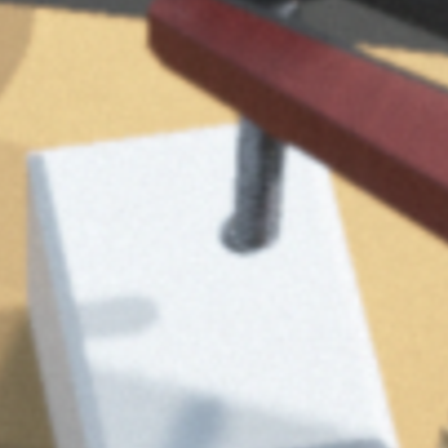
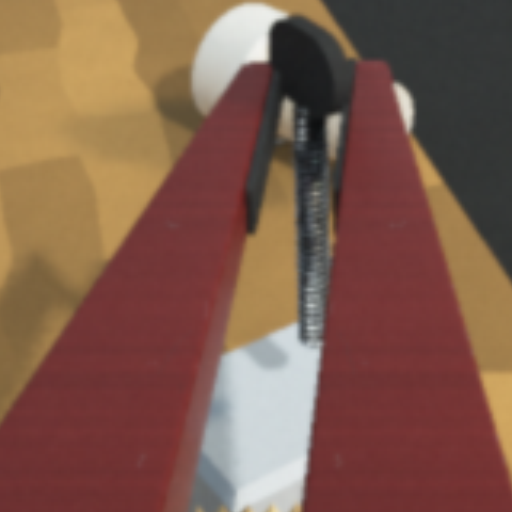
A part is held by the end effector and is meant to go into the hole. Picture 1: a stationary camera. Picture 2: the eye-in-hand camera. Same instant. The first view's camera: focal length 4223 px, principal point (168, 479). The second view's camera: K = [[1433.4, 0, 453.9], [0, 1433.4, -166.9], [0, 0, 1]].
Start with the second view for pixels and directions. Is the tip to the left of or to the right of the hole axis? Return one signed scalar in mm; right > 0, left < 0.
-5.1
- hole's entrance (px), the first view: (244, 233)
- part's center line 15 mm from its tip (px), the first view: (264, 114)

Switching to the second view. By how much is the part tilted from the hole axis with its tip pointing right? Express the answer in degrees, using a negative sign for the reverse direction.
0
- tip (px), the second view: (315, 338)
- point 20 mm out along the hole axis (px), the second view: (358, 233)
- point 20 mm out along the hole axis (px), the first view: (254, 79)

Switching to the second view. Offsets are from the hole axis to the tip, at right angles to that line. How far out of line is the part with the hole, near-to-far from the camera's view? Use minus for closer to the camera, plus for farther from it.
-2.7 mm

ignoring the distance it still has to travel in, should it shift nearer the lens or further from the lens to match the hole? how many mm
further from the lens, 2.7 mm
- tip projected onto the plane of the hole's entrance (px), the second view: (316, 399)
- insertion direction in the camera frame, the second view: [-0.01, 0.96, 0.29]
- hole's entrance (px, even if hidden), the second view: (360, 382)
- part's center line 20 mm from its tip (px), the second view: (311, 182)
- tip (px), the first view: (256, 232)
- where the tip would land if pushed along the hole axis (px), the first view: (251, 294)
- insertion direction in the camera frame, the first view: [-0.02, 0.53, 0.85]
